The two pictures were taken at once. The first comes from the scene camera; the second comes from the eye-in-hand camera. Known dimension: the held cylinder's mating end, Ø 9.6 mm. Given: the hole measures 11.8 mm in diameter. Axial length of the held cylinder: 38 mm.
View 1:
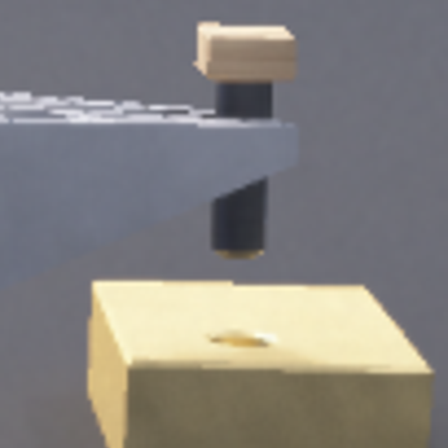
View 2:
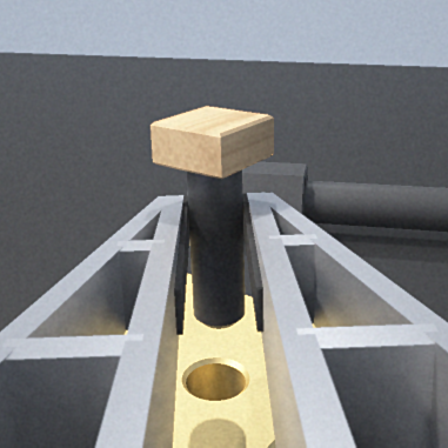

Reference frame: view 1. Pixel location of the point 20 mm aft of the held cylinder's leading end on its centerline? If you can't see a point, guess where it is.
[242, 139]

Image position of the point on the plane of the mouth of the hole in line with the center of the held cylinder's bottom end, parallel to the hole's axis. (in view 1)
[232, 341]

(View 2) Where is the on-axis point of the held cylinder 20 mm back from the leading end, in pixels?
[216, 218]

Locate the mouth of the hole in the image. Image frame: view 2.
[215, 378]

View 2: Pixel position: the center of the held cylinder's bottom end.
[219, 319]

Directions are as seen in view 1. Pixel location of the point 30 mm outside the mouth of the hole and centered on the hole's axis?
[251, 166]

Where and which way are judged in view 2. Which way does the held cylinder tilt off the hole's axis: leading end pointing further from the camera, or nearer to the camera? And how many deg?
0.1° further

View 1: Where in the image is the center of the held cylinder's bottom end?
[237, 256]

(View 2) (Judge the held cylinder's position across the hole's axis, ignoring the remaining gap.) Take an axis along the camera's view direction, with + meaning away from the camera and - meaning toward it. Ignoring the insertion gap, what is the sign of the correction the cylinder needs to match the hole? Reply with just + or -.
+

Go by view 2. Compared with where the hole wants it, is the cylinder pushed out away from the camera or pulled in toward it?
Pulled in

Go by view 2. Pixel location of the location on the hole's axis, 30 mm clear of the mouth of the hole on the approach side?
[213, 237]

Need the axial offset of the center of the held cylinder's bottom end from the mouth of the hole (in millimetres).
15

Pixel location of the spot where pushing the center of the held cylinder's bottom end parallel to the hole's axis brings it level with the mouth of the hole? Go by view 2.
[220, 389]

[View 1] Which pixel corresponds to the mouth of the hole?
[241, 338]

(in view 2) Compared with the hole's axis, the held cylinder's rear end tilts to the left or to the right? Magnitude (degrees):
0.9° left

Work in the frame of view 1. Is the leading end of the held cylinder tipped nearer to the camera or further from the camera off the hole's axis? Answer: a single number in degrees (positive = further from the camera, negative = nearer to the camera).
-0.6
